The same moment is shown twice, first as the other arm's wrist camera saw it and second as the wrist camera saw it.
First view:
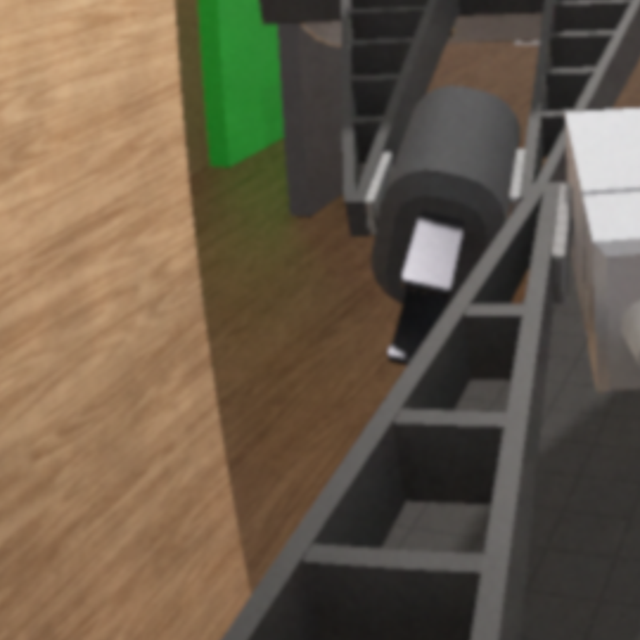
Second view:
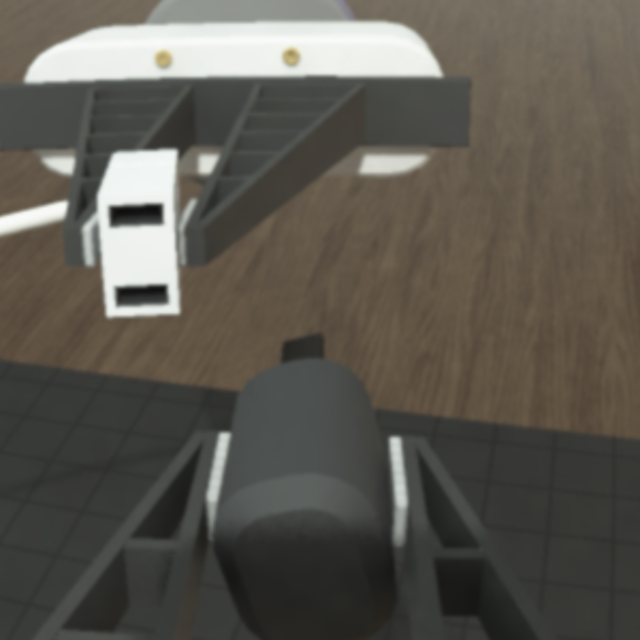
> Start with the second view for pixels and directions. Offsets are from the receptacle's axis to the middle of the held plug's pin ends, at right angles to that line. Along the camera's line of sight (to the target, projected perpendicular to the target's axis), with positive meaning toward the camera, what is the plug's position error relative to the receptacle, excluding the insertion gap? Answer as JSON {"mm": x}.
{"mm": -21.7}

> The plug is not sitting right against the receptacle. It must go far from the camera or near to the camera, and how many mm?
Near to the camera, by 21.7 mm.

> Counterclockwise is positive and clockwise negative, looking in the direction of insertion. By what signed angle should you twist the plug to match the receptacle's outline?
-15°

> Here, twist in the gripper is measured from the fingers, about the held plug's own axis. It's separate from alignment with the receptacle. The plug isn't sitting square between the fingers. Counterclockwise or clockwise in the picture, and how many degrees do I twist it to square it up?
Clockwise, 16°

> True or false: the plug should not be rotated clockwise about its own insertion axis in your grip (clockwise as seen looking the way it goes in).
False

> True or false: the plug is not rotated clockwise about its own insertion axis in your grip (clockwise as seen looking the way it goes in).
True

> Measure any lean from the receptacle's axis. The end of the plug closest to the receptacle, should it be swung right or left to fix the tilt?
It should be swung left.

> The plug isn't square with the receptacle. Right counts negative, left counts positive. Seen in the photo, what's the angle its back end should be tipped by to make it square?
-7°

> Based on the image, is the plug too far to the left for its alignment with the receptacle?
No
